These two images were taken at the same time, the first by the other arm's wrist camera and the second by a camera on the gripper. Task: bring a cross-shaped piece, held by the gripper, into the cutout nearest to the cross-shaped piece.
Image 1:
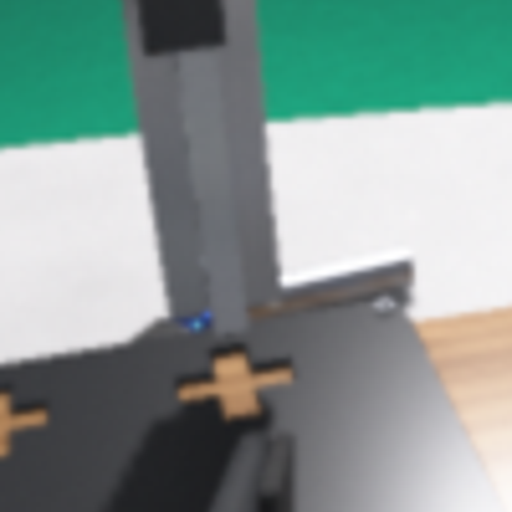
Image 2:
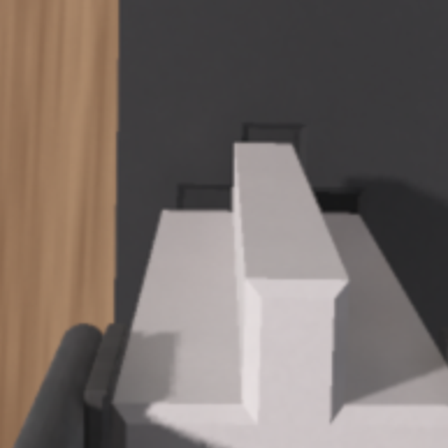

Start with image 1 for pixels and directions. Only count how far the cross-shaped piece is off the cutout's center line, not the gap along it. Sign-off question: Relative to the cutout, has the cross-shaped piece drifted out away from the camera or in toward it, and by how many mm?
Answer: Out away from the camera, 2.5 mm

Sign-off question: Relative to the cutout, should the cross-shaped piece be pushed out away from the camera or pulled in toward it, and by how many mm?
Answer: In toward the camera, 2.5 mm

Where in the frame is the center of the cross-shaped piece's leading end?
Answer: [225, 305]

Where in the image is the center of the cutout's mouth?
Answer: [234, 377]

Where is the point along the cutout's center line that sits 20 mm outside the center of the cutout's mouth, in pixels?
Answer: [224, 309]

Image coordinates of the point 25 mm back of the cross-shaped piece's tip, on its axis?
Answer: [212, 213]

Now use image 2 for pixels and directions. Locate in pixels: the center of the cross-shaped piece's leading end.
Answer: [260, 238]

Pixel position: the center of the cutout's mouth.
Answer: [272, 217]

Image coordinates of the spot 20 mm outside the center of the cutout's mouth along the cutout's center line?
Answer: [277, 242]

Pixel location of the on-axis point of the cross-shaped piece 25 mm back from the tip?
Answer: [265, 276]

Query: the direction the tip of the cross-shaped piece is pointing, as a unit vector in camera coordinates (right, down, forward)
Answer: [-0.07, -0.11, 0.99]

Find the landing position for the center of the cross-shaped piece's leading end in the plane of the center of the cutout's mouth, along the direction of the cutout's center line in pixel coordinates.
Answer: [256, 214]

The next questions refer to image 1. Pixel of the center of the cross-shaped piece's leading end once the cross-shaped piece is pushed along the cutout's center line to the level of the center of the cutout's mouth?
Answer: [234, 372]
